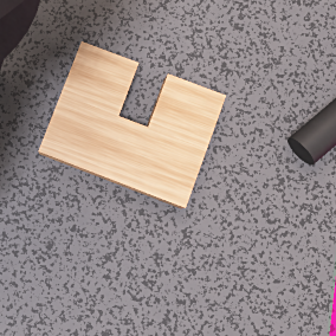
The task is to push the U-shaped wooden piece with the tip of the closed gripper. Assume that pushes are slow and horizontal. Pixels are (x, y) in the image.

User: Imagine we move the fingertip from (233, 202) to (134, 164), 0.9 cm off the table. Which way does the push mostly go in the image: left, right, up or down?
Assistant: left

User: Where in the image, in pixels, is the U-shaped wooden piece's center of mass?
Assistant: (130, 128)

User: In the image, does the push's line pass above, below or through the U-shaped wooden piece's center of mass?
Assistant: Below it

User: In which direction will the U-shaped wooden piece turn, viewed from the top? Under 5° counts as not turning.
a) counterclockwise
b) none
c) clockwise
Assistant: c
